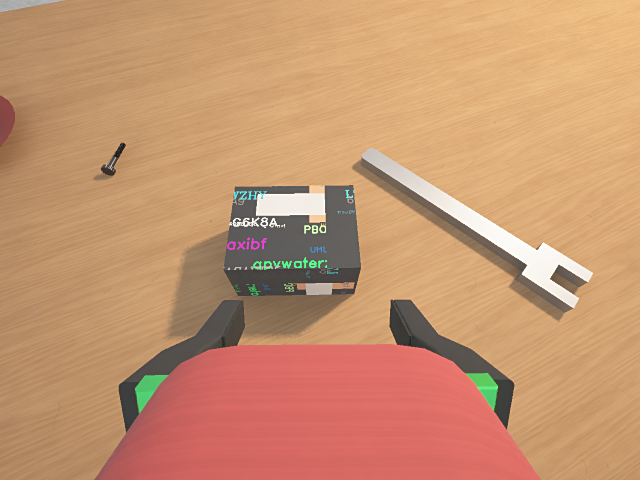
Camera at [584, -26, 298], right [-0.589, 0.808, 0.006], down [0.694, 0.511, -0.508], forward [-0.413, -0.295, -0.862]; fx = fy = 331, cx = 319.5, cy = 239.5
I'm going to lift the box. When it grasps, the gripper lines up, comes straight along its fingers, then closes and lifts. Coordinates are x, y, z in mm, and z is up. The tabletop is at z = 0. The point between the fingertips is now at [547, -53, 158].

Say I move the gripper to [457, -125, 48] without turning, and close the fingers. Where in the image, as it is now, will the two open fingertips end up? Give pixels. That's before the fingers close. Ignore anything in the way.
[277, 227] and [348, 226]

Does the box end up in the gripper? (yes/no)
no

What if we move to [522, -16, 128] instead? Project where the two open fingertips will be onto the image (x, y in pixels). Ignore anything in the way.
[343, 334] and [466, 333]

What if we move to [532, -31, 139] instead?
[308, 327] and [439, 327]
